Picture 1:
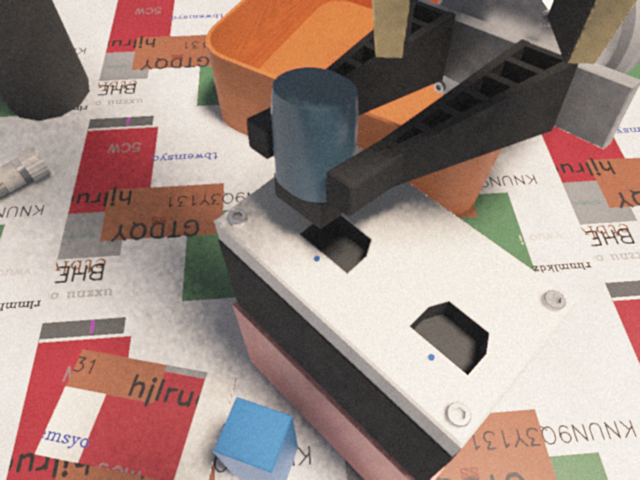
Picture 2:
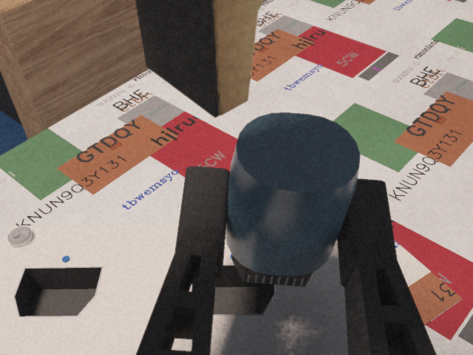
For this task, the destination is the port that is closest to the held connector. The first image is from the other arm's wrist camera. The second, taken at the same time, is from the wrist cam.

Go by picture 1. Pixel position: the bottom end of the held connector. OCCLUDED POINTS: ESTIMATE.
(314, 201)
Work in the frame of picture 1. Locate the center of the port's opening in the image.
(339, 239)
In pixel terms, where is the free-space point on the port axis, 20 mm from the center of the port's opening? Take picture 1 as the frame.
(341, 200)
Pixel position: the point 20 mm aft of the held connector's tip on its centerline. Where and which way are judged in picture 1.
(314, 147)
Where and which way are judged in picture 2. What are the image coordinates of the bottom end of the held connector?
(274, 258)
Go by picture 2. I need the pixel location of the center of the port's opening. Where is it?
(232, 288)
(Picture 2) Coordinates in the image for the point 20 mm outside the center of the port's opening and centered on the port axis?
(227, 235)
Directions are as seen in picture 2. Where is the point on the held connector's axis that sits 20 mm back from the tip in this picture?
(285, 208)
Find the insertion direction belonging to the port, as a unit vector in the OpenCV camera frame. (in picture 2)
[0.06, 0.73, 0.68]
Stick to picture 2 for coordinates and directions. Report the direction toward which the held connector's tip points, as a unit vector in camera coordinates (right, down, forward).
[-0.06, 0.62, 0.78]
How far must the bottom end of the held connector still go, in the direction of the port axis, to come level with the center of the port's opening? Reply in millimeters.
10.8 mm
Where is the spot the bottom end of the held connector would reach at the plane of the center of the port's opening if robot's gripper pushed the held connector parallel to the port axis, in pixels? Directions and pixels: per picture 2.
(274, 285)
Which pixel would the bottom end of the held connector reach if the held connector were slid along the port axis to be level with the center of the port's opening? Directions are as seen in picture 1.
(314, 222)
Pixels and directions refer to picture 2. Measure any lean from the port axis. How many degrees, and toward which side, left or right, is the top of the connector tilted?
7 degrees, right
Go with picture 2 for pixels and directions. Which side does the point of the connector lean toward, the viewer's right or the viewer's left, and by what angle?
The viewer's left, 7°
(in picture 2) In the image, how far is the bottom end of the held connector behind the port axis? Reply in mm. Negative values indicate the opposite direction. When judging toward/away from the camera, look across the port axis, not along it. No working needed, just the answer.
0.2
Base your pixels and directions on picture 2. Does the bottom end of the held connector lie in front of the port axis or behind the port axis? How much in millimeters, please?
0.2 mm behind
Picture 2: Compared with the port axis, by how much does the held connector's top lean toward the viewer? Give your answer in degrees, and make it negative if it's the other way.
9
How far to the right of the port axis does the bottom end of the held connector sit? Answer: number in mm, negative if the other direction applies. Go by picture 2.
10.3
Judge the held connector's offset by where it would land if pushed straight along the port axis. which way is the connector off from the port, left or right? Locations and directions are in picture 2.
right
